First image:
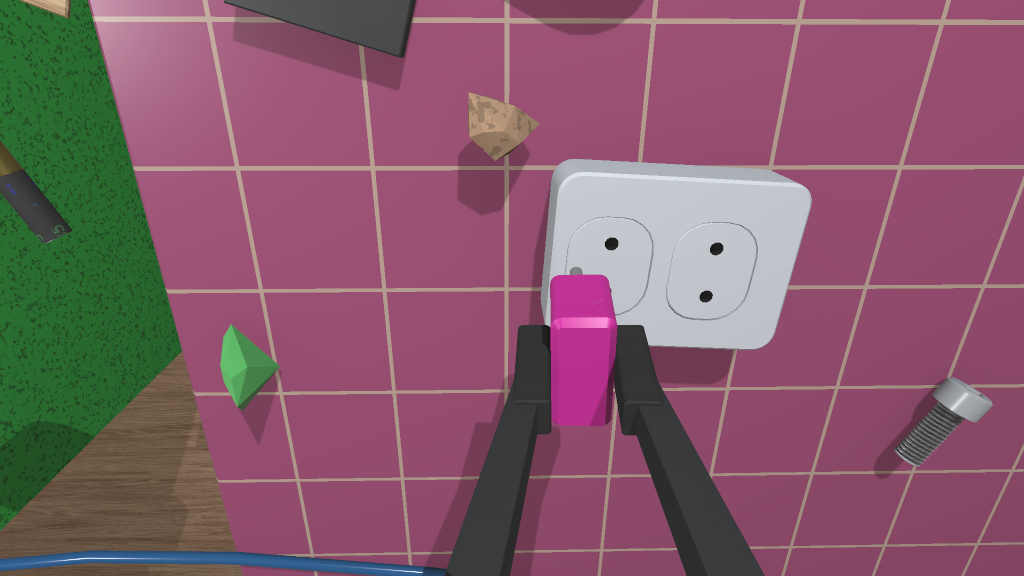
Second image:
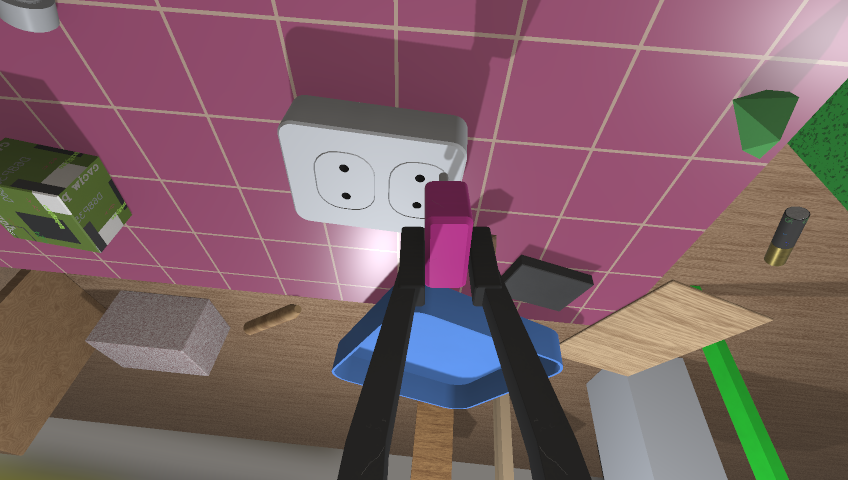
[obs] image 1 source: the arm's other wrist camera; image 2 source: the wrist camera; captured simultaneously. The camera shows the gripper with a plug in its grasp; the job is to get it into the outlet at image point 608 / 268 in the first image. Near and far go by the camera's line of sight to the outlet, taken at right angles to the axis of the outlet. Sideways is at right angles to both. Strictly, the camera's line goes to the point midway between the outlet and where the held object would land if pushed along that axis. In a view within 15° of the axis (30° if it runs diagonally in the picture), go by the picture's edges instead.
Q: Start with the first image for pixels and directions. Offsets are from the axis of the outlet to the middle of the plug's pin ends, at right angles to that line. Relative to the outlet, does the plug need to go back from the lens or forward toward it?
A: Forward toward the lens, 2 mm.

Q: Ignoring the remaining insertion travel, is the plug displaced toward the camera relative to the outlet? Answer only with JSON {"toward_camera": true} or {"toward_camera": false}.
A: {"toward_camera": false}

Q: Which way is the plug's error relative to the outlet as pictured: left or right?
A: Left

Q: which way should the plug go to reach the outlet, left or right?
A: right

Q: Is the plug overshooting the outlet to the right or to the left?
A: left

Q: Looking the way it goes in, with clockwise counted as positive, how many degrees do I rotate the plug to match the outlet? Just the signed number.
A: +6

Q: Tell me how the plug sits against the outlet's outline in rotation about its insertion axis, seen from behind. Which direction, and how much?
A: Counterclockwise, 6 degrees

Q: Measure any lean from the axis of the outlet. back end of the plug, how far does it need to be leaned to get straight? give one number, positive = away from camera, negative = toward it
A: -5°

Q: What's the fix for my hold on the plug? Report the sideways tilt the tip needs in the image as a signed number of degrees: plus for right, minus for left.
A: -7°

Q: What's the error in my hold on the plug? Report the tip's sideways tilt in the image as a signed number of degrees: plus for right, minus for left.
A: 7°

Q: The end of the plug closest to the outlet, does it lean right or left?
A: It leans right.
